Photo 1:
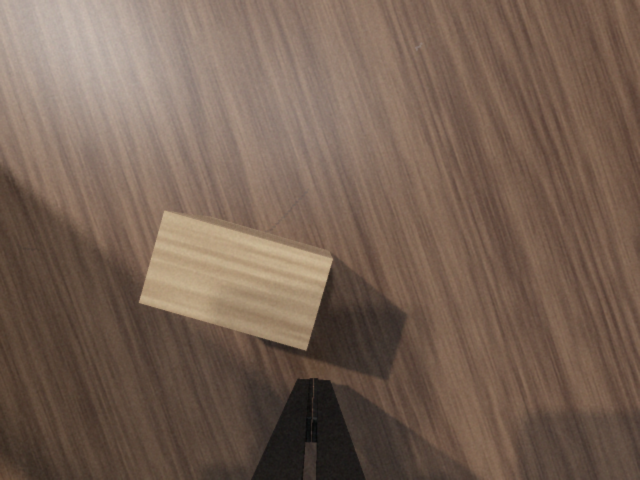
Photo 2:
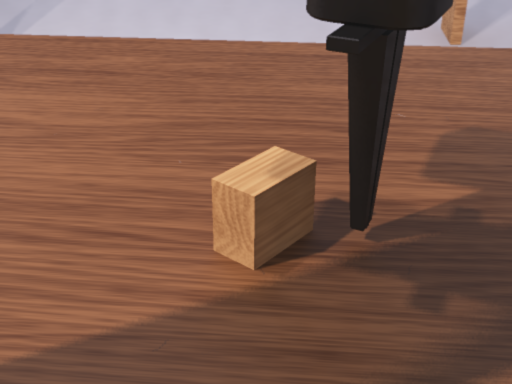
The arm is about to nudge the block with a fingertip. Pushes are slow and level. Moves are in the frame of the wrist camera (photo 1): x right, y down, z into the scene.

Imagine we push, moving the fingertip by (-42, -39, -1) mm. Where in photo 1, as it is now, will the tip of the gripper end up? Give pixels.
(198, 283)

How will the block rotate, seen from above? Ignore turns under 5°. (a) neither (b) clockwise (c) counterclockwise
b
